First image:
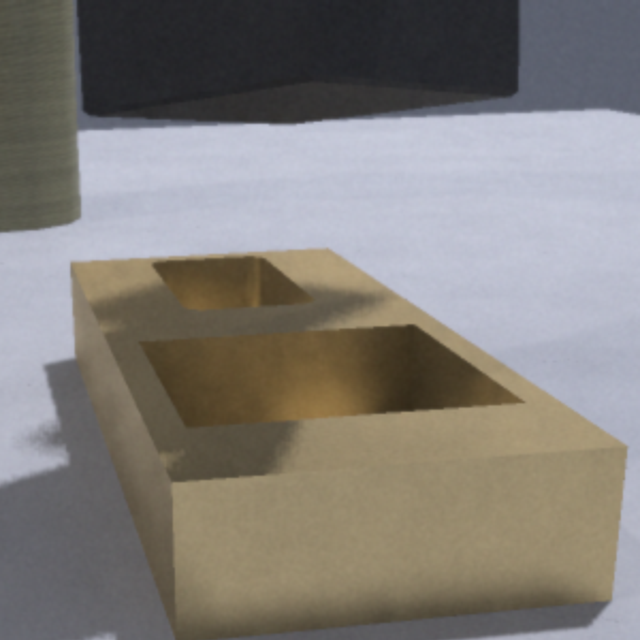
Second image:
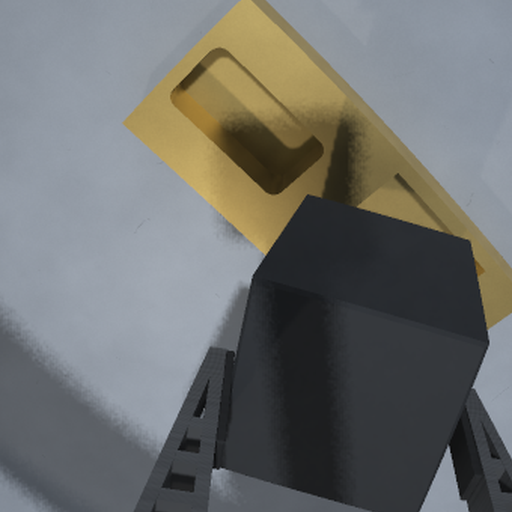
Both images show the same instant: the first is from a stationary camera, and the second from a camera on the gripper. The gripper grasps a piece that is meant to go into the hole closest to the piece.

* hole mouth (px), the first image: [314, 369]
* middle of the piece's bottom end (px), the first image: [299, 106]
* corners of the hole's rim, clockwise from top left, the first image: [138, 341], [414, 324], [526, 402], [186, 428]
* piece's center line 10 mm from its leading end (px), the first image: [298, 49]
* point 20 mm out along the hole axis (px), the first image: [316, 259]
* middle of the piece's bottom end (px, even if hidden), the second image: [367, 291]
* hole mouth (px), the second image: [389, 265]
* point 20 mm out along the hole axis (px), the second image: [392, 289]
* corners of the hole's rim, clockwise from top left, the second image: [291, 260], [398, 172], [485, 271], [381, 346]
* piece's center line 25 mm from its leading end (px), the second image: [361, 320]
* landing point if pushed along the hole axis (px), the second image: [364, 235]
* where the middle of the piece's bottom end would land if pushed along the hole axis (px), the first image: [297, 346]
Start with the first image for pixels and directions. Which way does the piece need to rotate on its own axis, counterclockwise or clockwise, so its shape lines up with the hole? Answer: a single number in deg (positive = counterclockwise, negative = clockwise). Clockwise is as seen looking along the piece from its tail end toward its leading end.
-34
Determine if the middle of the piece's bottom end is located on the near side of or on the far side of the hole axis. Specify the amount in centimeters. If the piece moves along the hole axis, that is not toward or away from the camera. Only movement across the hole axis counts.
far side, 1.67 cm
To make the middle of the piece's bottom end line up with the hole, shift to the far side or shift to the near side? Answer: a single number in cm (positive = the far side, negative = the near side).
-1.67
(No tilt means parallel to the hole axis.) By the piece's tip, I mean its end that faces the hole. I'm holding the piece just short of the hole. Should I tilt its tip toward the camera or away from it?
Away from the camera.
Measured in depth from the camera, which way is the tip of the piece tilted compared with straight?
Toward the camera
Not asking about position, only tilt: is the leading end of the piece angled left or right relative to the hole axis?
right
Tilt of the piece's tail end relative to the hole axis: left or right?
left
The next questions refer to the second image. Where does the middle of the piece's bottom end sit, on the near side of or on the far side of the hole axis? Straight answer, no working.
near side
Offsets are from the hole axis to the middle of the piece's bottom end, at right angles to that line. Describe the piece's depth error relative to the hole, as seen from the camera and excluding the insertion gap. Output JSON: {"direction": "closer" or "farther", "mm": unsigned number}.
{"direction": "closer", "mm": 14.4}
